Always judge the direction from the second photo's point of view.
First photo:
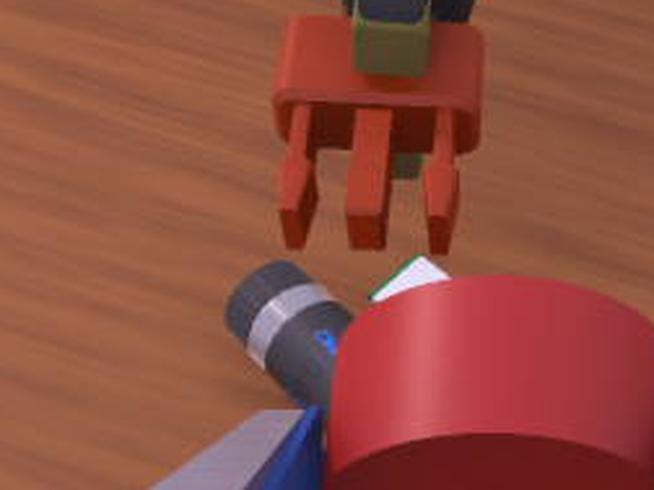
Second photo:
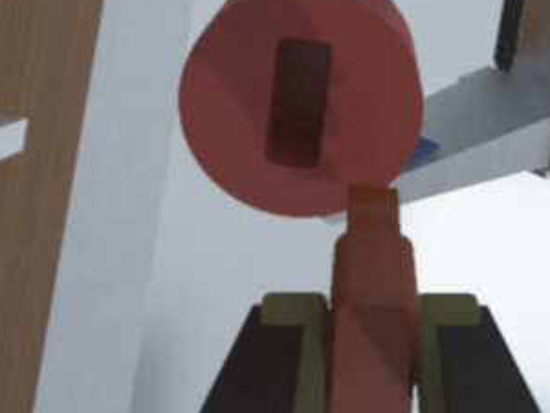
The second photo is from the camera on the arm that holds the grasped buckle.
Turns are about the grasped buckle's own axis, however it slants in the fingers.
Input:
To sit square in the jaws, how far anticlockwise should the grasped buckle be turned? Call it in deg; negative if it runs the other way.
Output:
3
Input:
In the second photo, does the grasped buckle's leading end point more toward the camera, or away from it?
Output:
Away
